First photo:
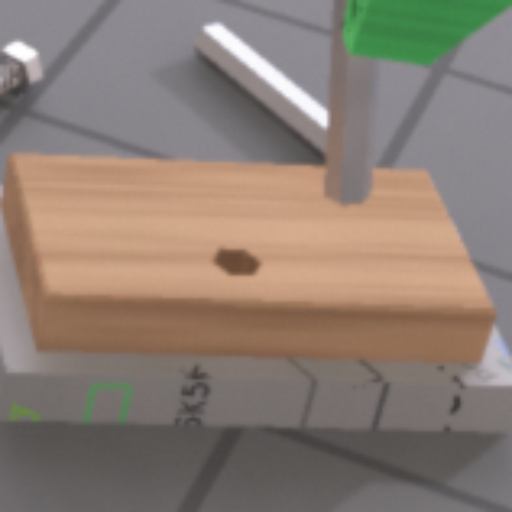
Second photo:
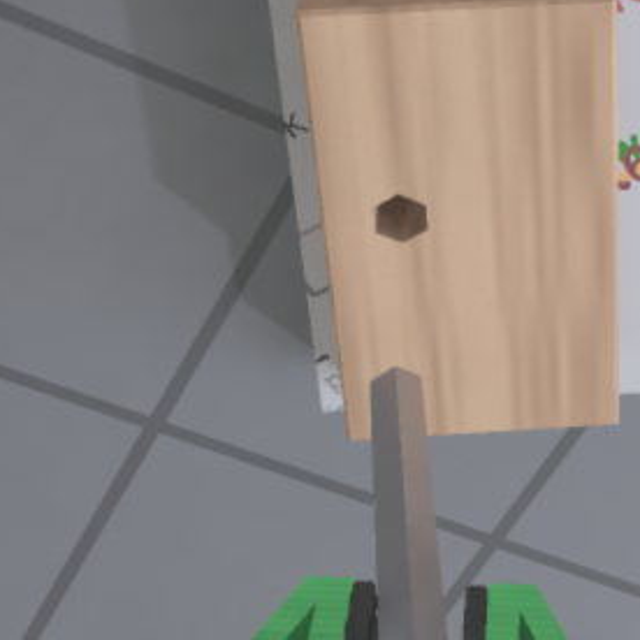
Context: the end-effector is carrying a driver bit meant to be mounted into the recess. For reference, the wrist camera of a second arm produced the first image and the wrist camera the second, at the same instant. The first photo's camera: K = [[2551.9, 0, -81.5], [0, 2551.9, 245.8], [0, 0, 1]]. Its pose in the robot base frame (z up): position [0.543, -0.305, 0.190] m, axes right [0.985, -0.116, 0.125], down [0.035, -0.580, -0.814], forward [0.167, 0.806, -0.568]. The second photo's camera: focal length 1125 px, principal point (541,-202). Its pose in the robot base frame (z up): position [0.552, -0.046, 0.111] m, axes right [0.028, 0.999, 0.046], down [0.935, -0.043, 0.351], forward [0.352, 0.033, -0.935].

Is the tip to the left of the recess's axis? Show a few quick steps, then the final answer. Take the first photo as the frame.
Tip at (347,196), recess at (236,262)
Gap along the axis ≈ 10.7 mm
Pushed straight in, it lands at (328,267)
Its miss has a component of 90.5 px to the right
Scale that way ≈ 8.2 px/mm
Offset = 90.5 / 8.2 = 11.0 mm
Final answer: No
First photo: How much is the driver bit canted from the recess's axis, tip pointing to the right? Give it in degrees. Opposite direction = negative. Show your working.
Tip at (347,196)
10 mm back along its center line: (351,121)
If it were straight, that would be at (366,127)
The difference has a component of 15.2 px to the left
At about 8.51 px/mm, that's 15.2 / 8.51 = 1.8 mm
Its back end leans asin(1.8 / 10) = 10° that way, so its tip points to the right
Final answer: 10
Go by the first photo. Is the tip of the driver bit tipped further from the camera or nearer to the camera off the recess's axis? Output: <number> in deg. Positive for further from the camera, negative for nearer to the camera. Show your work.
Tip at (347,196)
10 mm back along its center line: (351,121)
If it were straight, that would be at (366,127)
The difference has a component of 3.0 px further from the camera
At about 4.21 px/mm, that's 3.0 / 4.21 = 0.7 mm
Its back end leans asin(0.7 / 10) = 4° that way, so its tip points nearer to the camera
Final answer: -4
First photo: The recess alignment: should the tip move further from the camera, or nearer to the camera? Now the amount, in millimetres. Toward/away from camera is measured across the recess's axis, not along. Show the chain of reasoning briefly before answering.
The first photo: tip at (347,196), recess at (236,262)
The second photo: tip at (395,389), recess at (400,218)
Let g be the gap along the axis, d the offset away from the first photo's camera, and s the offset to the right in the first photo
s ≈ 11.0 mm
In the first photo it looks 10.8 mm out along the axis: 0.83 g + 0.55 d - 0.01 s = 10.8
In the second photo it looks 1.2 mm across the axis (right is positive): 0.98 d - 0.22 s = 1.2
Solving: g = 10.7 mm, d = 3.7 mm
Final answer: Nearer, 3.7 mm
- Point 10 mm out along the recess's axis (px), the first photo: (252,194)
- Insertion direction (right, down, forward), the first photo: [-0.12, 0.81, 0.57]
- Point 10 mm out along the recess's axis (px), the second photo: (392,291)
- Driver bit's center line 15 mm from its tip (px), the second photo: (403,512)
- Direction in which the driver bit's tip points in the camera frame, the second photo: [-0.17, -0.21, 0.96]
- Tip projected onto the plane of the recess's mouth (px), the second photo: (403,305)
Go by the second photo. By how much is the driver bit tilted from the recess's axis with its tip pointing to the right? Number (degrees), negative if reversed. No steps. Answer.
-6
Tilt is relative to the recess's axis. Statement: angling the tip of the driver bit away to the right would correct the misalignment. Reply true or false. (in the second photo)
true
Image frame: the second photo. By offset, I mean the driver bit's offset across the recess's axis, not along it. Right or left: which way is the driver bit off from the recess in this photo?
It's off to the right.
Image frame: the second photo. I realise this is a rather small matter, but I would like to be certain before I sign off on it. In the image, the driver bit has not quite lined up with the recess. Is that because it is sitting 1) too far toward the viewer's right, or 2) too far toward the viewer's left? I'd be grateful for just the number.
1
